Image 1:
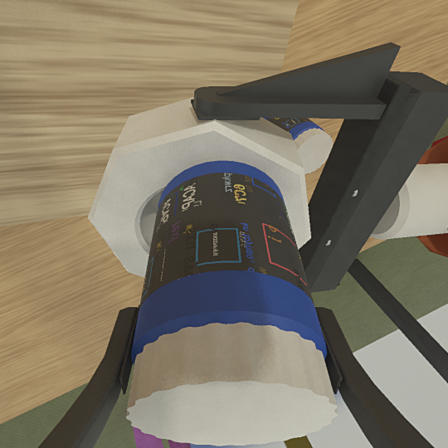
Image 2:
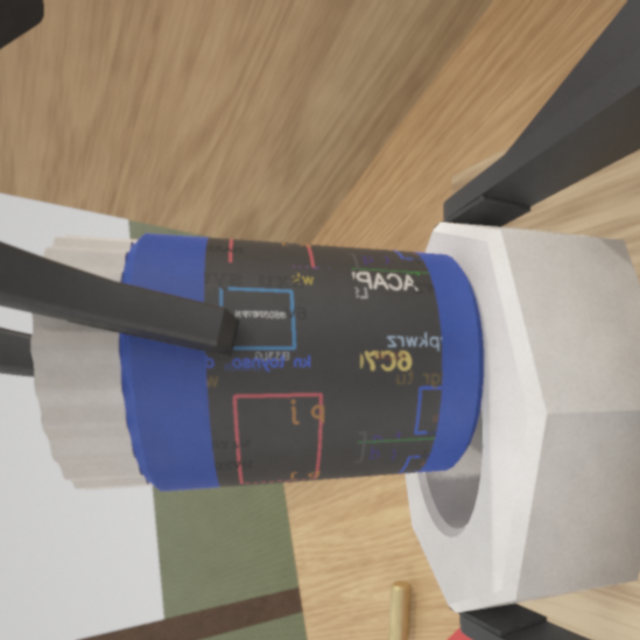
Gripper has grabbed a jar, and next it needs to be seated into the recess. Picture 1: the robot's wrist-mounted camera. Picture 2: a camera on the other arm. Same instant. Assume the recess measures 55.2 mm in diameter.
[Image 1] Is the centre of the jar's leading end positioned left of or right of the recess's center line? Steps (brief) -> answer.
Leading end at (220, 211), recess at (199, 233)
Gap along the axis ≈ 0.7 mm
Pushed straight in, it lands at (220, 210)
Its miss has a component of 20.8 px right
Scale that way ≈ 2.25 px/mm
Offset = 20.8 / 2.25 = 9.2 mm
=> Right
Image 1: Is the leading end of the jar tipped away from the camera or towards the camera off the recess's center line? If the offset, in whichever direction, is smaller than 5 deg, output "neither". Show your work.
Leading end at (220, 211)
50 mm back along its center line: (225, 317)
If it were straight, that would be at (222, 317)
The difference has a component of 0.0 px away from the camera
At about 1.71 px/mm, that's 0.0 / 1.71 = 0.0 mm
Its tail end leans asin(0.0 / 50) = 0° that way
=> neither
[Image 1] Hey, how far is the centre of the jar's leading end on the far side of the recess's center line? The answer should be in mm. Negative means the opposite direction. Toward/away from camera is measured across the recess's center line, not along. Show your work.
Image 1: leading end at (220, 211), recess at (199, 233)
Image 2: leading end at (444, 364), recess at (439, 424)
Let g be the gap along the axis, d the offset away from image 1's camera, and s the offset to the right in image 1
s ≈ 9.2 mm
In image 1 it looks -9.9 mm out along the axis: 0.7 g + 0.71 d - 0.03 s = -9.9
In image 2 it looks -14.9 mm across the axis (down is positive): 1.0 d - 0.08 s = -14.9
Solving: g = 0.6 mm, d = -14.2 mm
=> -14.2
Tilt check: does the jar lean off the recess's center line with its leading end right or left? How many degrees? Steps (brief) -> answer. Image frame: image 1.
Leading end at (220, 211)
50 mm back along its center line: (225, 317)
If it were straight, that would be at (222, 317)
The difference has a component of 3.6 px right
At about 3.24 px/mm, that's 3.6 / 3.24 = 1.1 mm
Its tail end leans asin(1.1 / 50) = 1° that way, so its leading end points left
=> Left, 1 deg
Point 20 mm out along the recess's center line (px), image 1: (197, 267)
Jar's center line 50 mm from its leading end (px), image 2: (230, 365)
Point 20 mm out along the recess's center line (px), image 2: (365, 427)
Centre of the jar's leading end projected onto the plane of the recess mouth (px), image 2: (447, 364)
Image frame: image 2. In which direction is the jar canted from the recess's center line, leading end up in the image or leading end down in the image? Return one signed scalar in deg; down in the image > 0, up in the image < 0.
0
